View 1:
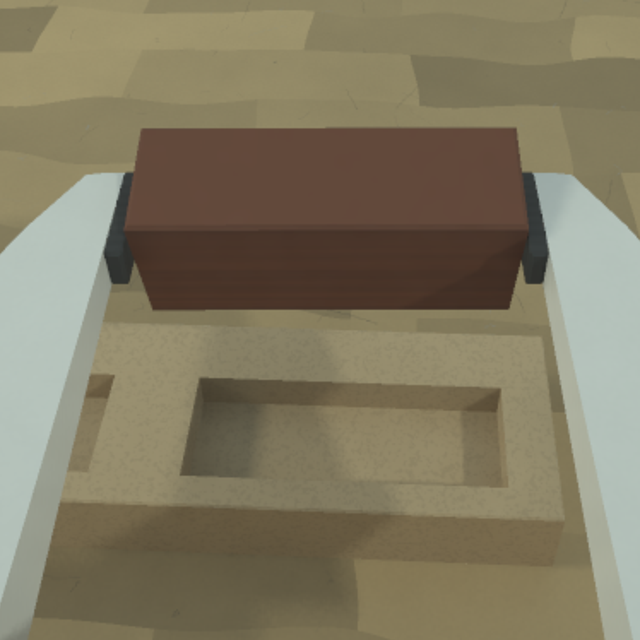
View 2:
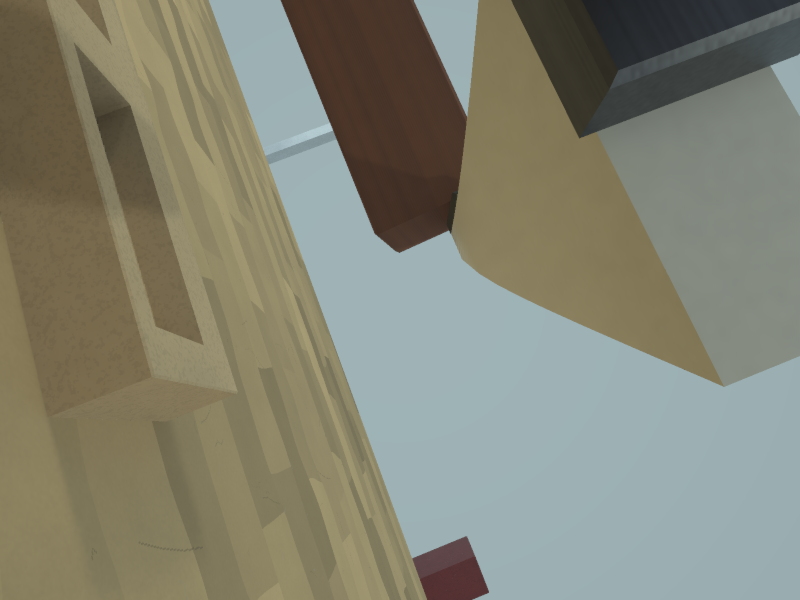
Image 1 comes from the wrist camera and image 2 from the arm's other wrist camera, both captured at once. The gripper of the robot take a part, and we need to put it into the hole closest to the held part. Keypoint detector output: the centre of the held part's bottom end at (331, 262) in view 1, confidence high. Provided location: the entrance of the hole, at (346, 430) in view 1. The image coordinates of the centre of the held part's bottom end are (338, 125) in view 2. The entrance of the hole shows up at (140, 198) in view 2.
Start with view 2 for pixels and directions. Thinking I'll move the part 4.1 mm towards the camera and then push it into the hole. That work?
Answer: No. Tilt the part's rear end 6° down in the image and 10° away from the camera, pivoting on its leading end. Twist it 2° clockwise, as seen from its rear end. Then make that move, and push it straight in.
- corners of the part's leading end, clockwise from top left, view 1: (169, 219), (495, 218), (504, 308), (157, 308)
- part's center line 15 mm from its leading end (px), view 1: (328, 204)
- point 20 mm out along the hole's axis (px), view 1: (345, 358)
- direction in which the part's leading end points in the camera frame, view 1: [0.00, 0.59, 0.81]
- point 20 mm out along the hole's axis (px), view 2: (245, 159)
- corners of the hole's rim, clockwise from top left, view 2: (73, 41), (130, 104), (204, 345), (155, 326)
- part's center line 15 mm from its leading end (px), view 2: (409, 90)
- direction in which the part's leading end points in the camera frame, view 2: [-0.90, 0.40, 0.16]
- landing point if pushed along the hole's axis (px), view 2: (147, 196)
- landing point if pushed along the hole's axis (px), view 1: (336, 412)
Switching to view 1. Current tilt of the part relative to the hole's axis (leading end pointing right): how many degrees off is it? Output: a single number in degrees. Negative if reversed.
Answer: 1
